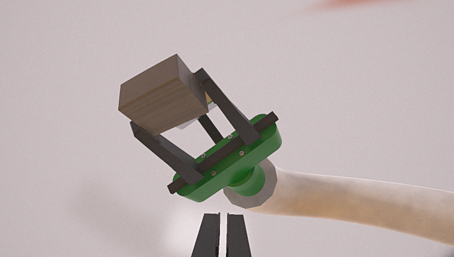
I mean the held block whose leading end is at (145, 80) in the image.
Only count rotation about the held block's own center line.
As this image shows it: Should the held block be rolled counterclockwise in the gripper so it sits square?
yes
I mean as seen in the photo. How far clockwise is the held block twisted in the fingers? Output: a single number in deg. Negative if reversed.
17
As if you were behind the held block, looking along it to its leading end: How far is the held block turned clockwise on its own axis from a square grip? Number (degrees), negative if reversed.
-17
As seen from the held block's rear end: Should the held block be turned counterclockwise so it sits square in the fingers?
no
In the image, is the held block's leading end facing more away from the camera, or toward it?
toward
